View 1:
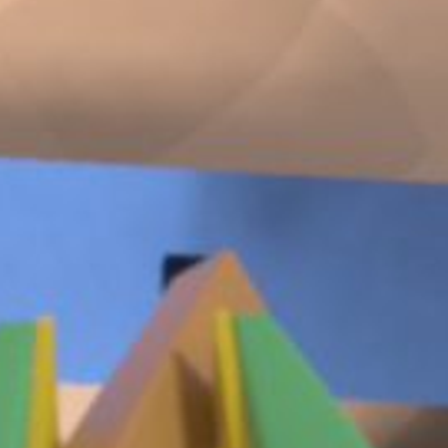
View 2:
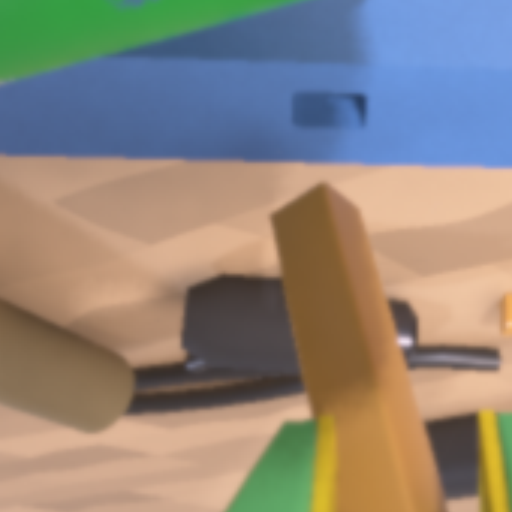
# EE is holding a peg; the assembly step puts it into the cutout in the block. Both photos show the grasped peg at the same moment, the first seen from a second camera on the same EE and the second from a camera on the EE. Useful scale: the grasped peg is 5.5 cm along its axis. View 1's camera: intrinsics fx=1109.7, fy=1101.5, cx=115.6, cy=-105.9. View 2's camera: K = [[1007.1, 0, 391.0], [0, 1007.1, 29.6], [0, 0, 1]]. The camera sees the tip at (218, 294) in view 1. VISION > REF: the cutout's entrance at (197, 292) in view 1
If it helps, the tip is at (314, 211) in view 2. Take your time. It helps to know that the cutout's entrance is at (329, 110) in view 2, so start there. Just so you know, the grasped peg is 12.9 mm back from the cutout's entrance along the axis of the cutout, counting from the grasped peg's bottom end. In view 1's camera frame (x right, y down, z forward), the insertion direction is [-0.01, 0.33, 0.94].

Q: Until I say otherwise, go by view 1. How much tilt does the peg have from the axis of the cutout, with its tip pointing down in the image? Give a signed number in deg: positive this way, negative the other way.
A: -15
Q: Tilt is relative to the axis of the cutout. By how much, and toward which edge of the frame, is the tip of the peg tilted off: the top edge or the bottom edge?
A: 15° toward the top edge
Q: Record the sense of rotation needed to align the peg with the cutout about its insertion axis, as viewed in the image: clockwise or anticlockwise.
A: clockwise
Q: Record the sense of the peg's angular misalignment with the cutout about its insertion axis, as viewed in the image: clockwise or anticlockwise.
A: anticlockwise
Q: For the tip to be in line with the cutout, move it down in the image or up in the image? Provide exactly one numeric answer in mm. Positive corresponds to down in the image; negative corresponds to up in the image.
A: -0.1
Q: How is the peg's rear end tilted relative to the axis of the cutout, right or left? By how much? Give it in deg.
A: left, 14 deg
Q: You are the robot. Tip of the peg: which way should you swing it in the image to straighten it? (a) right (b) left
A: b
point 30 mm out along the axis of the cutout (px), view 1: (223, 296)
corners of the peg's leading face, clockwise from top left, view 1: (170, 280), (229, 245), (268, 309), (208, 344)
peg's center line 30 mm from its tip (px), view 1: (167, 397)
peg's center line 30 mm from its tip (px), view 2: (378, 465)
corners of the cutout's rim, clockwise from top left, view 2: (291, 91), (368, 93), (365, 129), (292, 127)
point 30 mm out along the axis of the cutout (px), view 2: (320, 366)
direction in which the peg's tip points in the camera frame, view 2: [-0.25, -0.64, 0.72]
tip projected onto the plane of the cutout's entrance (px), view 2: (318, 110)
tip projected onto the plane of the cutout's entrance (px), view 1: (208, 293)
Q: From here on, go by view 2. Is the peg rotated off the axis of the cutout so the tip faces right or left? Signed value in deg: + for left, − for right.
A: 13
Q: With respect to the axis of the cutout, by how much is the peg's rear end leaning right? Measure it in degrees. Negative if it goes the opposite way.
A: 13
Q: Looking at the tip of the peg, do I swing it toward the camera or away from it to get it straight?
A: Toward
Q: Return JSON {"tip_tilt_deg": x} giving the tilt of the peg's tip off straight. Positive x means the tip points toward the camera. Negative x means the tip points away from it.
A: {"tip_tilt_deg": -16}
